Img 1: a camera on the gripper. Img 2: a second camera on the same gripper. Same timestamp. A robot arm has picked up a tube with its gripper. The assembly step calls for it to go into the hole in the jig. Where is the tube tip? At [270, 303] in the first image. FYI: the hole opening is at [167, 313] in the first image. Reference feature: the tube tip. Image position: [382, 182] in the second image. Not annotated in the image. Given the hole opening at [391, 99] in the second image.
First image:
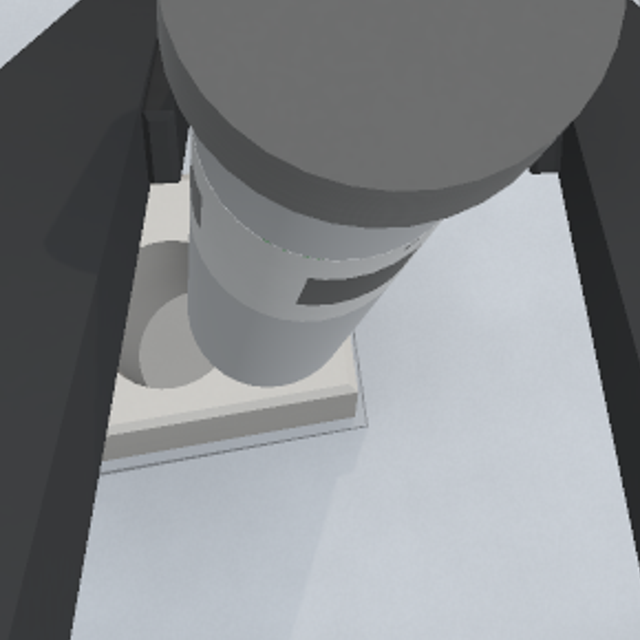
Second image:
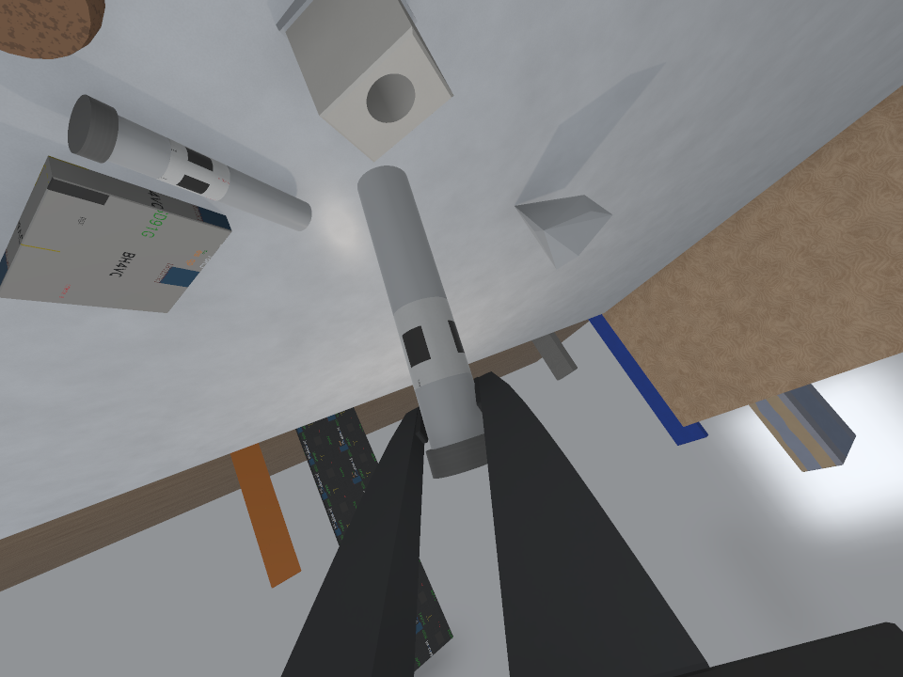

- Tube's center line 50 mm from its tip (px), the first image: [296, 230]
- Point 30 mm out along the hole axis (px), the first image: [144, 285]
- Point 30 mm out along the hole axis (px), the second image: [413, 145]
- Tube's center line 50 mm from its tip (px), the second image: [412, 280]
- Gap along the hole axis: 42.3 mm
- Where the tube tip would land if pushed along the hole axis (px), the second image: [352, 115]
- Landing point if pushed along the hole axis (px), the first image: [281, 339]

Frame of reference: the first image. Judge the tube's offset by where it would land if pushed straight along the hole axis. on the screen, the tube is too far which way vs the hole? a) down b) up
a

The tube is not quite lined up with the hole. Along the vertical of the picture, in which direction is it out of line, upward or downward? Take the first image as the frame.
Downward

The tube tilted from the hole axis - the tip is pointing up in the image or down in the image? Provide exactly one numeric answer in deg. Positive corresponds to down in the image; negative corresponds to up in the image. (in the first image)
1

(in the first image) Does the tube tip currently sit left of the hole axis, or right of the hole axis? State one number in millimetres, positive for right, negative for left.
19.7

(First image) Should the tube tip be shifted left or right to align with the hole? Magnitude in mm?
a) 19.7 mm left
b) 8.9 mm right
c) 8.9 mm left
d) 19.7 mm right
a

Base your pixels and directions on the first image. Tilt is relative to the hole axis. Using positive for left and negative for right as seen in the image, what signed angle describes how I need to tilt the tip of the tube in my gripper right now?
-6°

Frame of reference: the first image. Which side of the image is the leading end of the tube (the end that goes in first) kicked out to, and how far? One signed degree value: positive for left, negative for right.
6°
